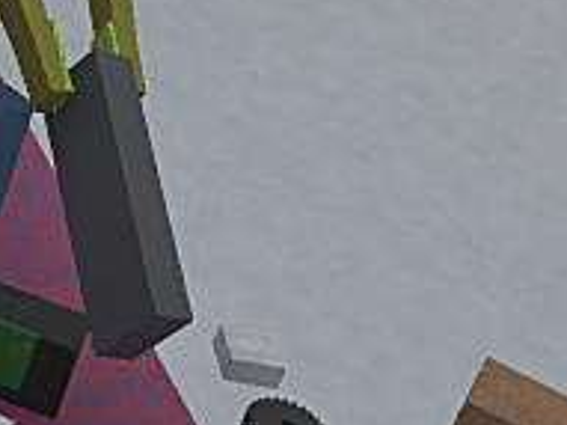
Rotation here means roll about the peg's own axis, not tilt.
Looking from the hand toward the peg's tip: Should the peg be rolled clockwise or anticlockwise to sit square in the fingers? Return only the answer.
clockwise

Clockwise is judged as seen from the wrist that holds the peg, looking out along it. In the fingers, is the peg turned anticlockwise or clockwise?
anticlockwise

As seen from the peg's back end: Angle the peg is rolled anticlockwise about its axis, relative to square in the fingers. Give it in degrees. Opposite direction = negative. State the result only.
15

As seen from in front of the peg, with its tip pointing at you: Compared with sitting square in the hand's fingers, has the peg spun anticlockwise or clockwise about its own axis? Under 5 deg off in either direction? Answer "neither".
clockwise
